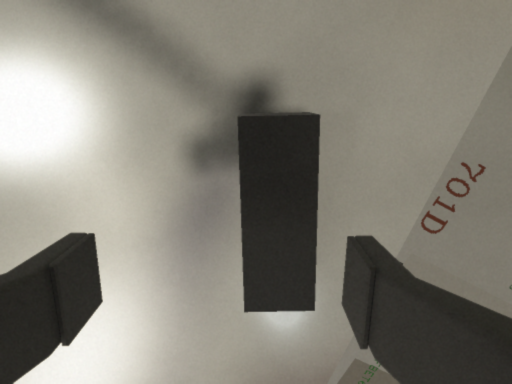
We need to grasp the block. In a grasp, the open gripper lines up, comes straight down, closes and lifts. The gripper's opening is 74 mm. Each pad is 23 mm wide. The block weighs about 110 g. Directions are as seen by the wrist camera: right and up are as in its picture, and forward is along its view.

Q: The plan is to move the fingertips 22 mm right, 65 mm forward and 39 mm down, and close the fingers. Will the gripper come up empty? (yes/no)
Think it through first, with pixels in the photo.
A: Open fingertips: (204, 317) and (354, 319)
Their height above the table: 44 mm
Way in: clear.
Between the pads: nothing. They close 10 mm short of it.
Answer: yes

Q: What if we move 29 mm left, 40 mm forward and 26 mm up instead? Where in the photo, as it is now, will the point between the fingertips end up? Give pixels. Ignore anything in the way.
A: (162, 185)

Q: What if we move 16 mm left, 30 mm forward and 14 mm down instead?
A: (187, 286)

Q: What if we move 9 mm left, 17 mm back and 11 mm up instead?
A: (180, 243)

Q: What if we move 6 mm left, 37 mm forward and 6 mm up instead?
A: (217, 233)
